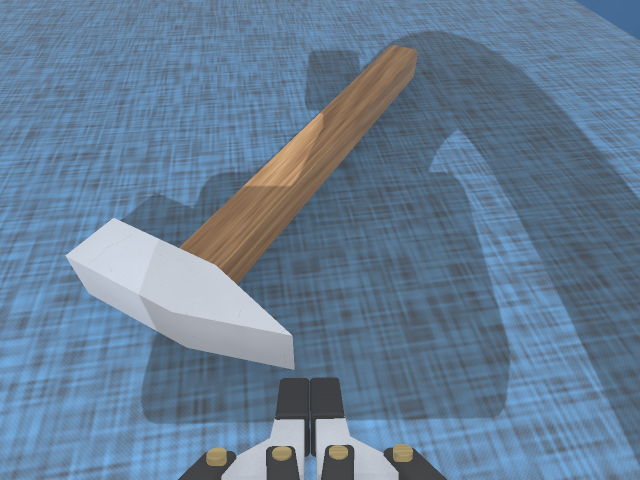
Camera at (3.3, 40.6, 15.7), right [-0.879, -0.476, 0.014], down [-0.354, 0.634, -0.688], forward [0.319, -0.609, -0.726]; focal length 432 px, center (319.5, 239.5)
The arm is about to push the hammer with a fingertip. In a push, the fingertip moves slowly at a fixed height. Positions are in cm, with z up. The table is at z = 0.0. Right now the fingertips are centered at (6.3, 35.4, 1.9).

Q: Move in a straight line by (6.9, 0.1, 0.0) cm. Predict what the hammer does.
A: It slides along with almost no turn.
